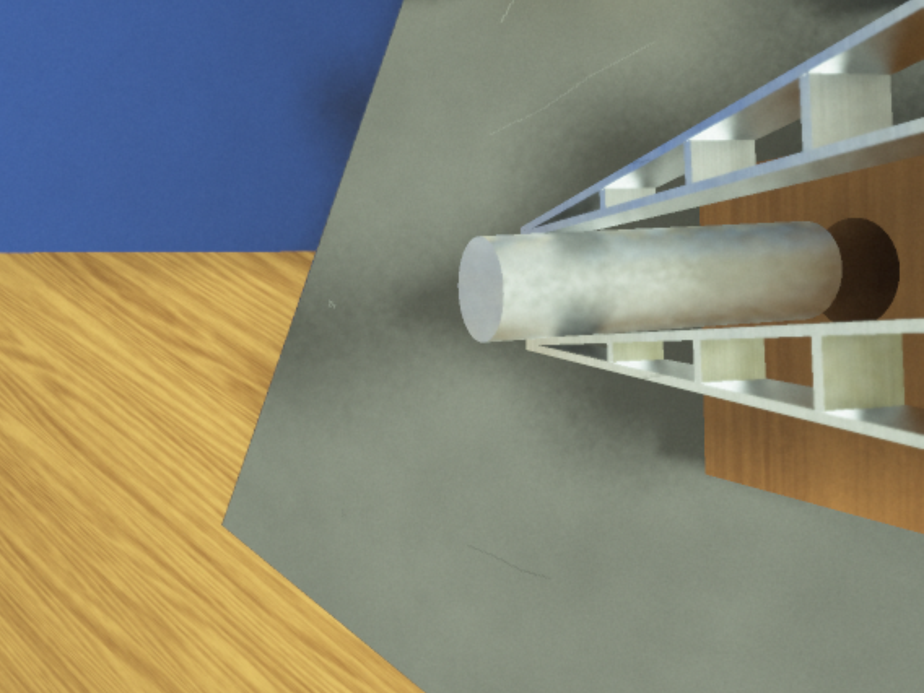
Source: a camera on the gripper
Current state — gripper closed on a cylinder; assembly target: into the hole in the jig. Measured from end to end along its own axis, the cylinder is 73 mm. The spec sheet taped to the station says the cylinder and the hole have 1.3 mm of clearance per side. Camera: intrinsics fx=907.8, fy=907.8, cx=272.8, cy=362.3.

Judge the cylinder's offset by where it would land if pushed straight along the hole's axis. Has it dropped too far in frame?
No
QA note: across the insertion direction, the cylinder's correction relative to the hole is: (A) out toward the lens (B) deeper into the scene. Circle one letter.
A
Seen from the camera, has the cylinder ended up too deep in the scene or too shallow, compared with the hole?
Too deep
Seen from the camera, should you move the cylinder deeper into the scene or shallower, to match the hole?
Shallower
